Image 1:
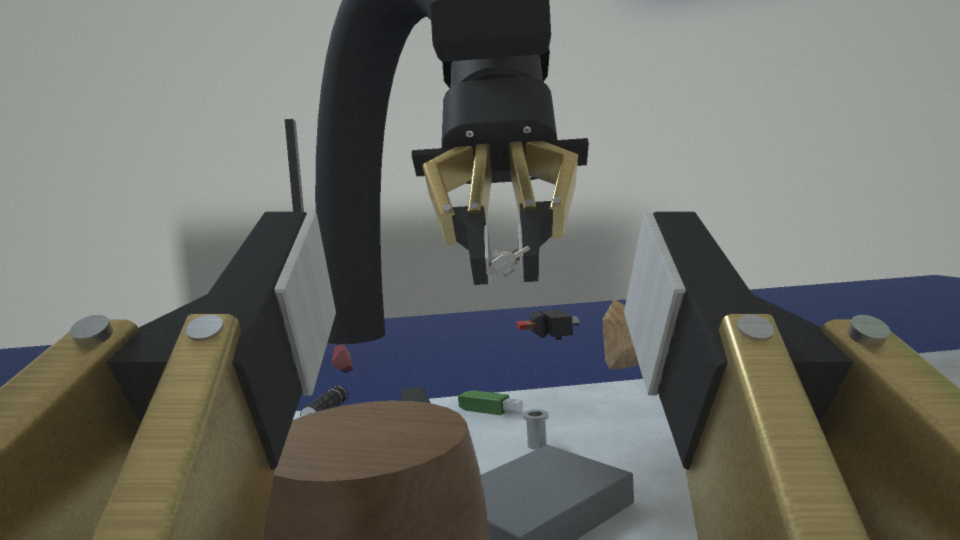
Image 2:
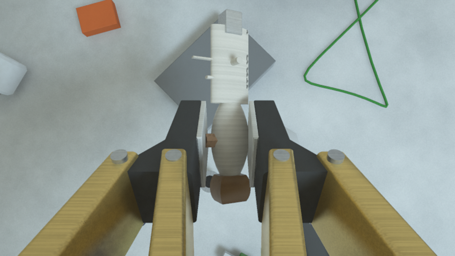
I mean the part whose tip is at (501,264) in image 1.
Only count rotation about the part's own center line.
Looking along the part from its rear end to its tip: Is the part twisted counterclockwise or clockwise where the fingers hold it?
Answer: Clockwise

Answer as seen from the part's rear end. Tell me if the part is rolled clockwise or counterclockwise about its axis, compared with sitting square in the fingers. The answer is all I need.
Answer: Clockwise

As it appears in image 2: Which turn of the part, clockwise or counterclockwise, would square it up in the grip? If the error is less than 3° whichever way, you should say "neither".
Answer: Counterclockwise

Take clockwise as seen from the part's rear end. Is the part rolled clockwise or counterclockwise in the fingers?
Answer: Clockwise
